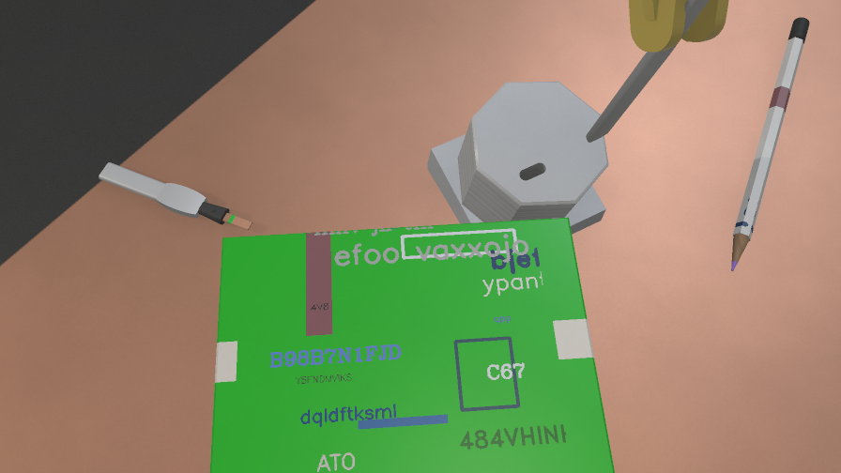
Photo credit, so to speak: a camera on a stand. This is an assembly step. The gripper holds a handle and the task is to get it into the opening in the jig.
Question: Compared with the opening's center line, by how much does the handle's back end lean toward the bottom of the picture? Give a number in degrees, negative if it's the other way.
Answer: +1
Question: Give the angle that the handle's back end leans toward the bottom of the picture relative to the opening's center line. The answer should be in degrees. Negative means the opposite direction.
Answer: +1
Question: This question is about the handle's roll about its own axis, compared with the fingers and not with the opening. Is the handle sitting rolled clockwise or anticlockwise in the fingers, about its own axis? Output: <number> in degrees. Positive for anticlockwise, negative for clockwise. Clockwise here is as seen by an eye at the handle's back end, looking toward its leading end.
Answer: 0
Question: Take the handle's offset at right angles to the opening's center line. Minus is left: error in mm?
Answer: 21.9 mm
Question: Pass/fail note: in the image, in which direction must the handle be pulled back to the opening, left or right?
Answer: Left
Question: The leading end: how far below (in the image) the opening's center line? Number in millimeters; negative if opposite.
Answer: -12.4
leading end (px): (593, 138)
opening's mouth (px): (532, 171)
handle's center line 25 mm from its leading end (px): (617, 107)
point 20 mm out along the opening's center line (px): (547, 148)
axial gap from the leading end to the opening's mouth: 2.7 mm
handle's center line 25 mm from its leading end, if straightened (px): (617, 105)
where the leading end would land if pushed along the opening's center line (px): (591, 141)
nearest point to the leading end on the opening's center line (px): (534, 168)
